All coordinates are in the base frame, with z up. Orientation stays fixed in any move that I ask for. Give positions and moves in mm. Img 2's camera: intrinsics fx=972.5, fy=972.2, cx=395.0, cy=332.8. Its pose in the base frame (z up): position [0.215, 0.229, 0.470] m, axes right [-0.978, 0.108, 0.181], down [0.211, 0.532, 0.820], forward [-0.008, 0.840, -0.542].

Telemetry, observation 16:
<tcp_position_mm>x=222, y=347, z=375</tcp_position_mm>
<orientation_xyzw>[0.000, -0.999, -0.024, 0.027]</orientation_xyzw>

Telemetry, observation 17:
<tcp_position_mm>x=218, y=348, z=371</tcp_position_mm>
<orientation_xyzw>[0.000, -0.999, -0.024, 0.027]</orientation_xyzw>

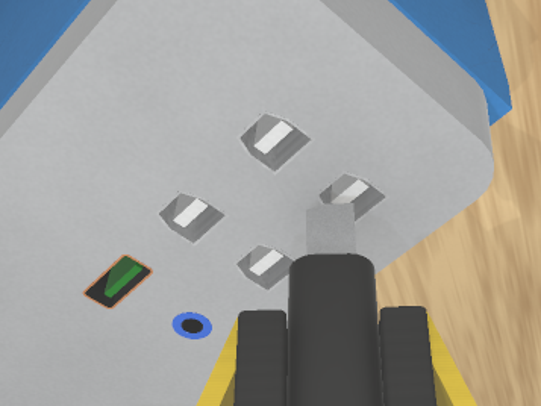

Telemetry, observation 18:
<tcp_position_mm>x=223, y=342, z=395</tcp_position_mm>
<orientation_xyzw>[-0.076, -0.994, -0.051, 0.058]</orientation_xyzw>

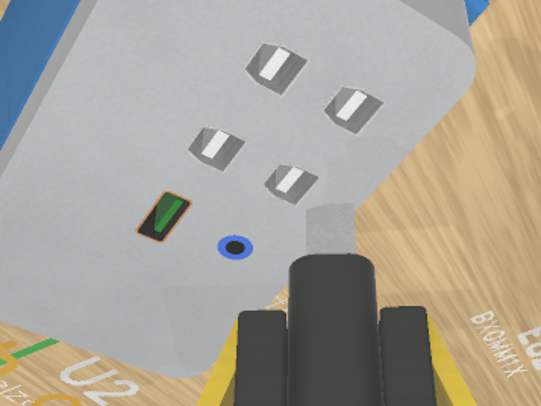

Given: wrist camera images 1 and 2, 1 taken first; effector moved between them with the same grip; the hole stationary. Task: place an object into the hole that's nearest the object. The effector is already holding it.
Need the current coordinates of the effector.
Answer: x=223, y=342, z=395
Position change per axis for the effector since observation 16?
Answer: x=1, y=-5, z=20
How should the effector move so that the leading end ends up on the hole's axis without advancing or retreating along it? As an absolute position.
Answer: x=219, y=342, z=395
